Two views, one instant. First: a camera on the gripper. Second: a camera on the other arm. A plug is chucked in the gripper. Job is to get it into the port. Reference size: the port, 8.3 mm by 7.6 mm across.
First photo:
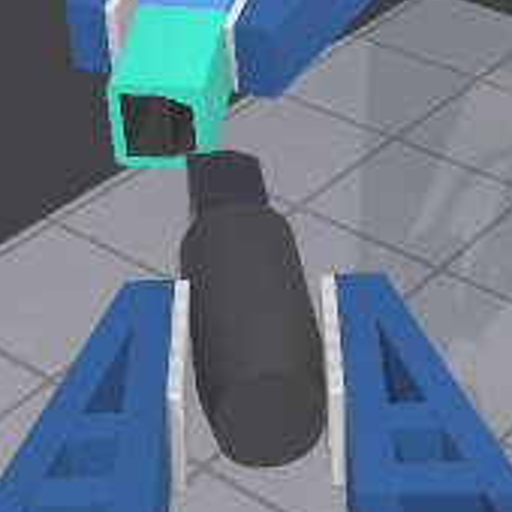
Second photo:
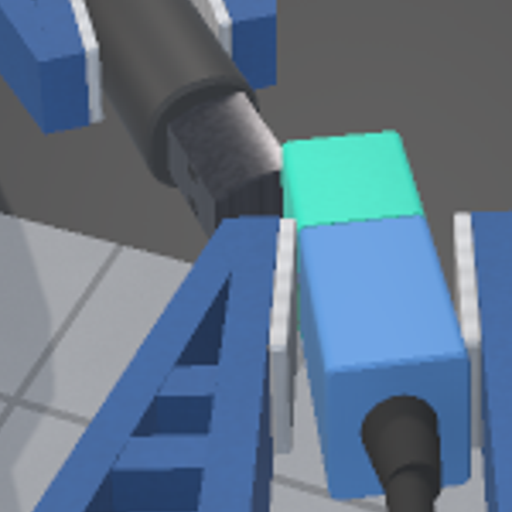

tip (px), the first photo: [222, 183]
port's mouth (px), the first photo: [158, 127]
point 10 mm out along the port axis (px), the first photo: [136, 195]
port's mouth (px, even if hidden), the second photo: [342, 193]
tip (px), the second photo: [256, 215]
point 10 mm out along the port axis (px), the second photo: [328, 135]
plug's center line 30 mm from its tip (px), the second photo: [139, 31]
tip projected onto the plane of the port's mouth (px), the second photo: [259, 239]
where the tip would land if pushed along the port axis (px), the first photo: [229, 157]
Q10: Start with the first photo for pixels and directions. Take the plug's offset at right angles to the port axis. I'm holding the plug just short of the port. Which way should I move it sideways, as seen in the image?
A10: Left.
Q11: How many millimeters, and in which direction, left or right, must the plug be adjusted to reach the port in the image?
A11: 7.9 mm, left
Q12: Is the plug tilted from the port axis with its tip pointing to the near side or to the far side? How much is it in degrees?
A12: far side, 14°
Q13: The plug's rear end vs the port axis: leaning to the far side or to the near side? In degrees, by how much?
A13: near side, 14°
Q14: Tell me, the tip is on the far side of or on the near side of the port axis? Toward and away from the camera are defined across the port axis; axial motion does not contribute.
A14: far side
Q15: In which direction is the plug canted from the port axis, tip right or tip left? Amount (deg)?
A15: left, 14°
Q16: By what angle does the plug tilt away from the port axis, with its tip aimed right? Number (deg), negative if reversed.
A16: -14
